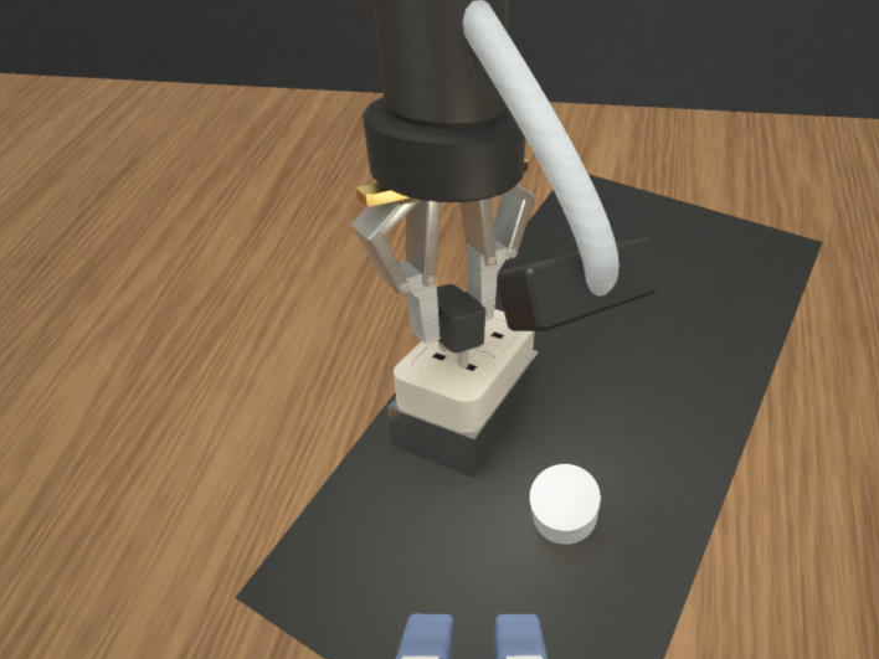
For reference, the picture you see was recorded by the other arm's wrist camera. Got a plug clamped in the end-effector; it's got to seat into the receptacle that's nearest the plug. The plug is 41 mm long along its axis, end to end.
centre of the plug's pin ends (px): (452, 357)
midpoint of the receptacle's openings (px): (454, 361)
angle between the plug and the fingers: 5°
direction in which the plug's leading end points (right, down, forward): [-0.10, 0.79, 0.61]
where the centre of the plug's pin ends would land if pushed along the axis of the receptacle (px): (453, 361)
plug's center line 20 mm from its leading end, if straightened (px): (452, 331)
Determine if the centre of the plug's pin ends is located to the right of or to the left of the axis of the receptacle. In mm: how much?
left, 0.8 mm
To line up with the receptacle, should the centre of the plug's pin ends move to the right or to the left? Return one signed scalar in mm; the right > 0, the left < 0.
0.8
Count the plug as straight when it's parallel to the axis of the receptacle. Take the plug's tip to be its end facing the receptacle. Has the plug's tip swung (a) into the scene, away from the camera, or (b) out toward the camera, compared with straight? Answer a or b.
b
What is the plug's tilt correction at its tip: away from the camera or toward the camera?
The tip needs 3° away from the camera.
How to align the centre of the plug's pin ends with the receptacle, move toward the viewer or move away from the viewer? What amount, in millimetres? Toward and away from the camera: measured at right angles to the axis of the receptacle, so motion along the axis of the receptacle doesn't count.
toward, 0.8 mm
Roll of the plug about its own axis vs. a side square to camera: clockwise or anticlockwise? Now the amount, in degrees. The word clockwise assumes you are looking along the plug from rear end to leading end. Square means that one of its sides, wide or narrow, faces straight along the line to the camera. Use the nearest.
anticlockwise, 33°
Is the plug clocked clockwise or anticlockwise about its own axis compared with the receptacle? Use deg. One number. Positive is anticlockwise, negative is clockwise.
-28
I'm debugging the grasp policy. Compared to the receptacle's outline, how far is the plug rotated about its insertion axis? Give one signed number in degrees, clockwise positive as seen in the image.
28°
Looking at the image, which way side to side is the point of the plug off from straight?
Left
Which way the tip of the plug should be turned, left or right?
It should be turned to the right.
